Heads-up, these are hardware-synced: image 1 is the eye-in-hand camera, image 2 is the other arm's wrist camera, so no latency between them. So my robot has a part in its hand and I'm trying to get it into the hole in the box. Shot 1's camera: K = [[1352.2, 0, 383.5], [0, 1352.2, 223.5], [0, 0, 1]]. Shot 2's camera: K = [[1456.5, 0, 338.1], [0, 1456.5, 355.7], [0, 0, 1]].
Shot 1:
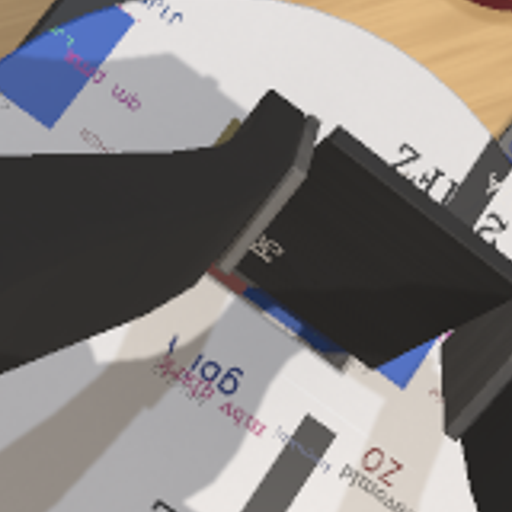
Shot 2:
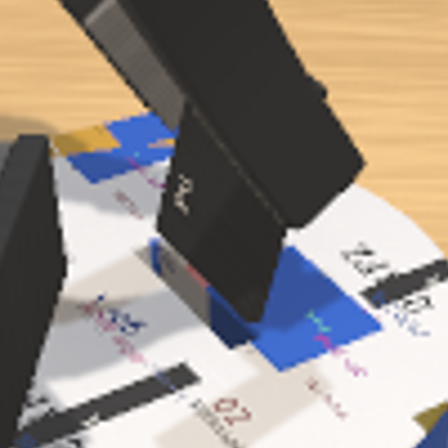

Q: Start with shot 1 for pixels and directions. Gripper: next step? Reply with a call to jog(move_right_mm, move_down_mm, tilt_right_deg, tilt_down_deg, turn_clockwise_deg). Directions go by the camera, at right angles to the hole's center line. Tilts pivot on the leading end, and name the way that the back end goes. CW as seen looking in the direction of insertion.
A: jog(-2.5, -1.2, -10, 14, 0)
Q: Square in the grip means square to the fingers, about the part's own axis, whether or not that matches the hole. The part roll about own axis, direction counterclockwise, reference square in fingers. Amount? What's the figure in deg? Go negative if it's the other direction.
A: 1
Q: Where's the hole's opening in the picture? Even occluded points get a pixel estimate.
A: (263, 293)
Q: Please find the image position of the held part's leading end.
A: (293, 303)
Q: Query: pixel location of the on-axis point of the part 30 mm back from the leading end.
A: (424, 216)
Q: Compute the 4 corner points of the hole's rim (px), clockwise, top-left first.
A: (183, 213), (359, 344), (341, 371), (163, 241)
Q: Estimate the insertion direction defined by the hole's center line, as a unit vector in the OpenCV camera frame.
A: [-0.31, 0.10, 0.94]
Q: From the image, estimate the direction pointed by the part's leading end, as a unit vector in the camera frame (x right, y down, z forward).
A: [-0.47, 0.32, 0.82]
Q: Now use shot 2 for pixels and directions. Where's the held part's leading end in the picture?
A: (205, 275)
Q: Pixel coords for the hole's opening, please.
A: (192, 290)
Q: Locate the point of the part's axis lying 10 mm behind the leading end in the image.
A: (223, 207)
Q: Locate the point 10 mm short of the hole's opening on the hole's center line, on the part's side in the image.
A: (189, 228)
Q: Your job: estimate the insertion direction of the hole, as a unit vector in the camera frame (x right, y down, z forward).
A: [-0.02, 0.77, 0.64]
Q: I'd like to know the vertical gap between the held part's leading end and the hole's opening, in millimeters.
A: 4.1 mm
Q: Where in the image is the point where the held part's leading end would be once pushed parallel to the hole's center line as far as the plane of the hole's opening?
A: (206, 300)
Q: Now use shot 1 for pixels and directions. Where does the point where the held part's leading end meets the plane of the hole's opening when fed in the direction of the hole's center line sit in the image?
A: (284, 304)
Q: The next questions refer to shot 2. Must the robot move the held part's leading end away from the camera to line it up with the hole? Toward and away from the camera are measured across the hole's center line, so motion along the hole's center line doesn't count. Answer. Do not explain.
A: Yes
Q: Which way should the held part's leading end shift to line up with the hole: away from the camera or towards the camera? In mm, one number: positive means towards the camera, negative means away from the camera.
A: -2.2
